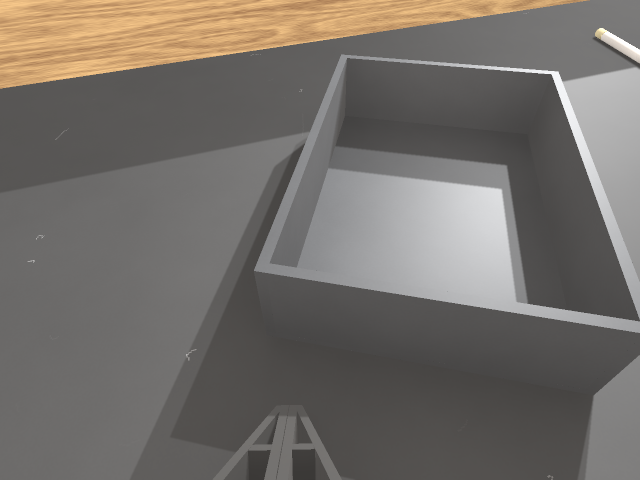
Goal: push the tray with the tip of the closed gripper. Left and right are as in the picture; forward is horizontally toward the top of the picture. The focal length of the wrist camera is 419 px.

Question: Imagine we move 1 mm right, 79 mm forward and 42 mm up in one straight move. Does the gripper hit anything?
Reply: Yes

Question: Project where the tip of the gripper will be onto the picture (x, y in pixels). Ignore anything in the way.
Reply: (296, 163)

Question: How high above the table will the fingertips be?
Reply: 50 mm
